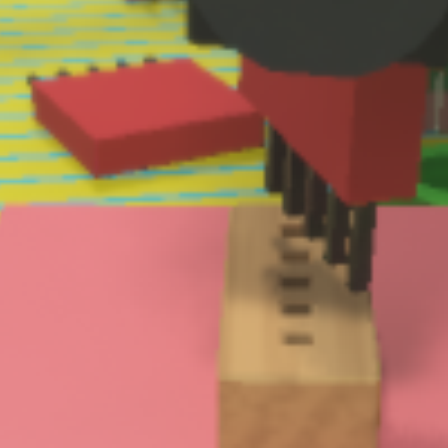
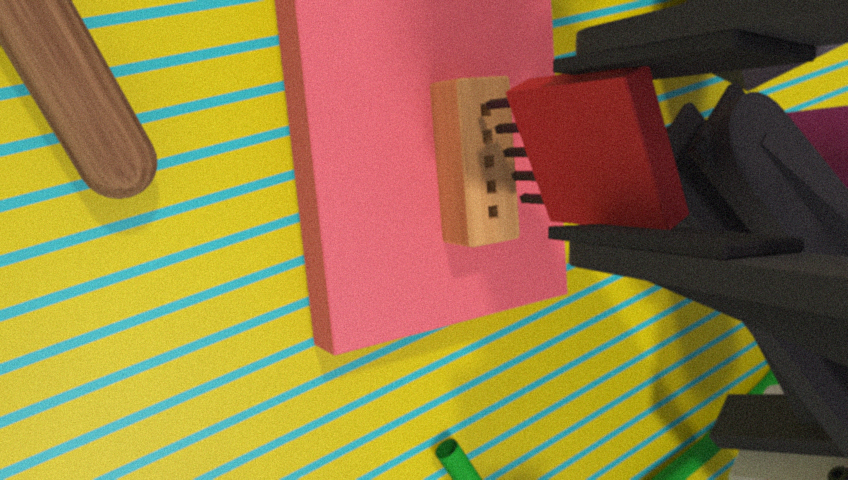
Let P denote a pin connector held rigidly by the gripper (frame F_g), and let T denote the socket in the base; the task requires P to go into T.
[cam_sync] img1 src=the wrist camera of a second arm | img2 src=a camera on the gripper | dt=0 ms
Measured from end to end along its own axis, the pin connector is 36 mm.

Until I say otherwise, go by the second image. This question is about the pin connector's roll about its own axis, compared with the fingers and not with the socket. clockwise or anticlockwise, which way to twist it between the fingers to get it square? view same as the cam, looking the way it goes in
clockwise

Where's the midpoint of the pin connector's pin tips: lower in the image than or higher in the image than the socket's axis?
higher

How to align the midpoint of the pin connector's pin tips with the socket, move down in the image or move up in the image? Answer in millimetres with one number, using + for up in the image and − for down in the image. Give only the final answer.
-1.8

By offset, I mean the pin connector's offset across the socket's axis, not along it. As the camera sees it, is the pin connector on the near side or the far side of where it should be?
the far side

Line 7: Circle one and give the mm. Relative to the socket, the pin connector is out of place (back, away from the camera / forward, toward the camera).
Back, away from the camera, 1.3 mm

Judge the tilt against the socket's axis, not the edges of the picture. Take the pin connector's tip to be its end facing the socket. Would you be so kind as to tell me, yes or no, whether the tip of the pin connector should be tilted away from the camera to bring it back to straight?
Yes

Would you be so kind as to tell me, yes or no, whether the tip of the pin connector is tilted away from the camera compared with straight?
No

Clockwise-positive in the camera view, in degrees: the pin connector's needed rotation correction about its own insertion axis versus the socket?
20°
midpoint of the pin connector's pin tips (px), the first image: (313, 236)
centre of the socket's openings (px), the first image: (296, 280)
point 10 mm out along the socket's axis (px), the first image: (297, 176)
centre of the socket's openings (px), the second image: (490, 161)
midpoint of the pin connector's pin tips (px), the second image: (506, 152)
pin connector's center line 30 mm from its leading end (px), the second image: (627, 150)
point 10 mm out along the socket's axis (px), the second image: (522, 161)
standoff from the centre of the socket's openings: 3.5 mm
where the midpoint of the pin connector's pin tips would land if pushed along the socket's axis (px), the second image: (495, 152)
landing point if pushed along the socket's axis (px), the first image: (312, 271)
